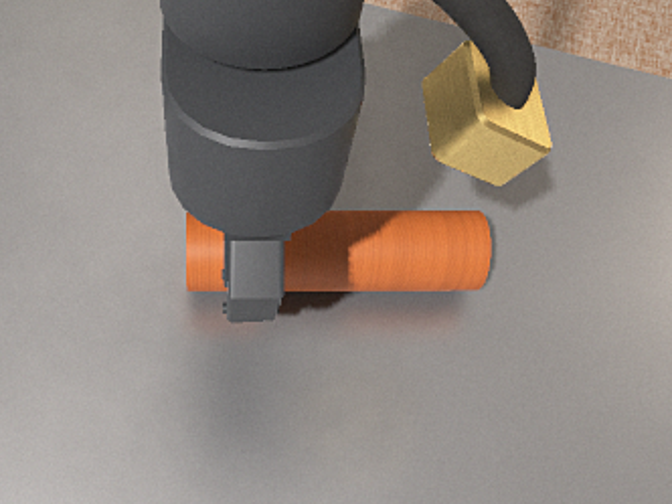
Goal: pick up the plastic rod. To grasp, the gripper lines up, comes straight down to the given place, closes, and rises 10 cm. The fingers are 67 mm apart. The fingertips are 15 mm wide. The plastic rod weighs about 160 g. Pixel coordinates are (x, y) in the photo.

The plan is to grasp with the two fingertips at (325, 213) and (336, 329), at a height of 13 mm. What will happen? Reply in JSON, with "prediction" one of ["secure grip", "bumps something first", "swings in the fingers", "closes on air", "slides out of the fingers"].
{"prediction": "secure grip"}
